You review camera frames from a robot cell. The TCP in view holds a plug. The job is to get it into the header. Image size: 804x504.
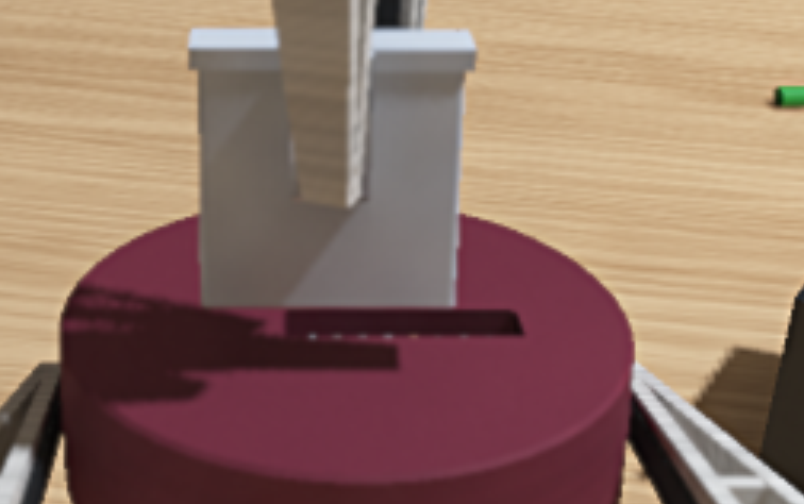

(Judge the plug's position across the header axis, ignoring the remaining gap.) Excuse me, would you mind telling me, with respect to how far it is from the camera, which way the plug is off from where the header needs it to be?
Too near the camera
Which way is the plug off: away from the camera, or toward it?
toward
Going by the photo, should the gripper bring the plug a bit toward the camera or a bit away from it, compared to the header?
A bit away from the camera, 7.7 mm.
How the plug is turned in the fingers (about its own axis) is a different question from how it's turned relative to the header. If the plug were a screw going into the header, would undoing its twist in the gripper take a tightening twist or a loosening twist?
It would take a tightening twist of 24 degrees.
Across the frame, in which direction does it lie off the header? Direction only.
left
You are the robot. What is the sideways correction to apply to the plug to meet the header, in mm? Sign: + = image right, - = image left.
+7.2 mm
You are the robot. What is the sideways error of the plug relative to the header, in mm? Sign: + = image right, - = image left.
-7.2 mm
